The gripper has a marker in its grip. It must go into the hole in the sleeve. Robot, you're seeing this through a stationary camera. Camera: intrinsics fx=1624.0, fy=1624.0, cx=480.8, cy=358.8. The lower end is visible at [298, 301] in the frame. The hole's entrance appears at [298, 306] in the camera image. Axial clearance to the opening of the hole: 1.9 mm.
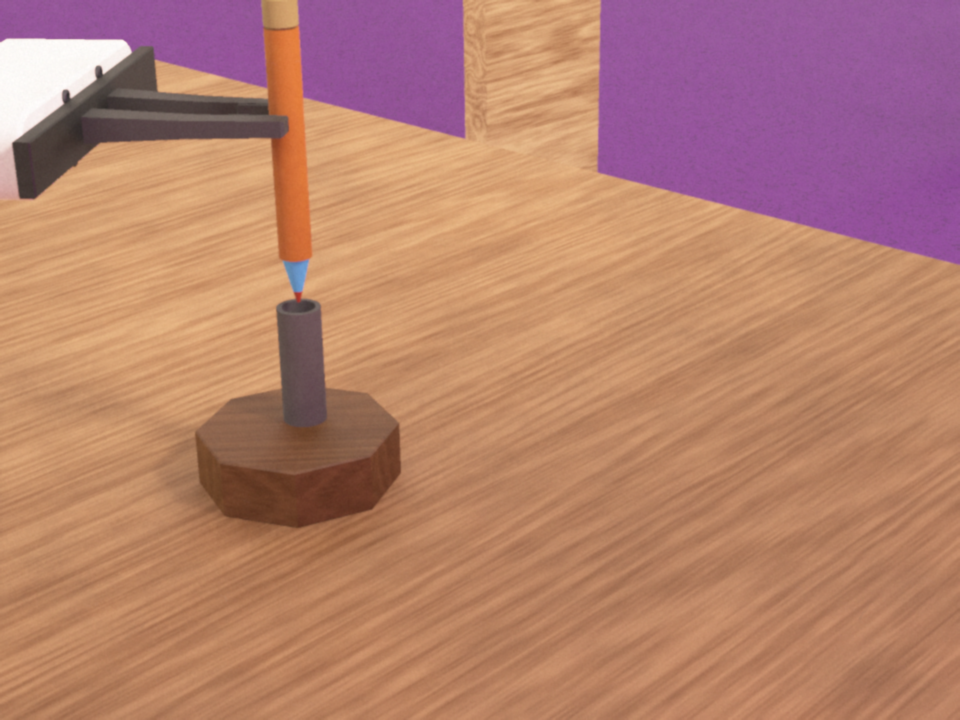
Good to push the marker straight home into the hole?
Yes. It's lined up and straight, so push it straight in.
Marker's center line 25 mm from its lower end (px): [294, 237]
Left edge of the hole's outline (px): [281, 307]
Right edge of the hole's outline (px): [315, 305]
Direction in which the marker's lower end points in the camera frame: [0.01, 0.91, 0.41]
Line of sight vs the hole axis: 68 degrees
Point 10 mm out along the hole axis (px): [296, 281]
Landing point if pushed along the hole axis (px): [298, 306]
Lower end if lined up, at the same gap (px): [298, 301]
